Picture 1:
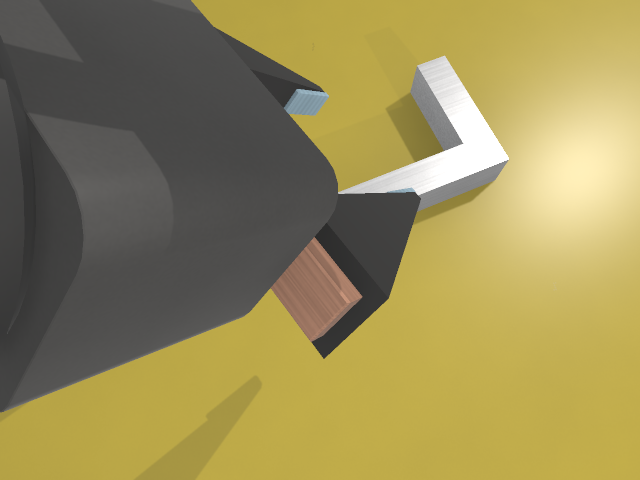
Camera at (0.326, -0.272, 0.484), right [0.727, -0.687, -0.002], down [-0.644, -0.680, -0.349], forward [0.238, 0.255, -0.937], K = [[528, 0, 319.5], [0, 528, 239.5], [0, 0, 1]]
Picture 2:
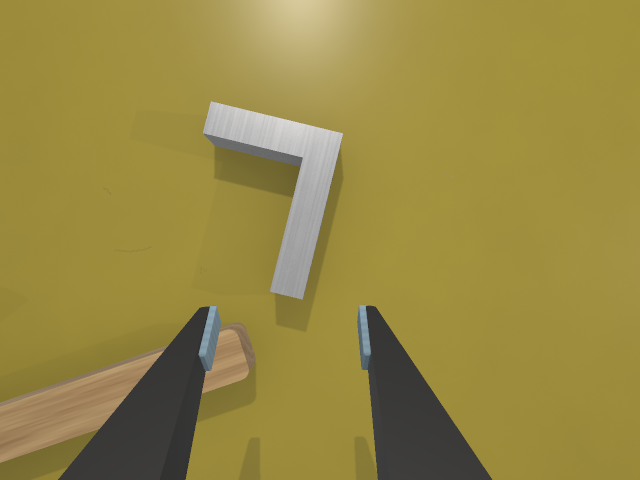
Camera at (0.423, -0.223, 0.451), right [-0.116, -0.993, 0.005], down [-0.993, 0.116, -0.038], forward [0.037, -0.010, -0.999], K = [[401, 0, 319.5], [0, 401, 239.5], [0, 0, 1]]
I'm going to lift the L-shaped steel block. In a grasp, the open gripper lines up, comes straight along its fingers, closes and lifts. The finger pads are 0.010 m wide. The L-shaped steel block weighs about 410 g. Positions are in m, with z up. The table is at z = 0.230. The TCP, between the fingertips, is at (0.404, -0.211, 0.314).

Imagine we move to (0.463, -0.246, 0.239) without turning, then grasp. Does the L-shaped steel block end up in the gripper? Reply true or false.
false
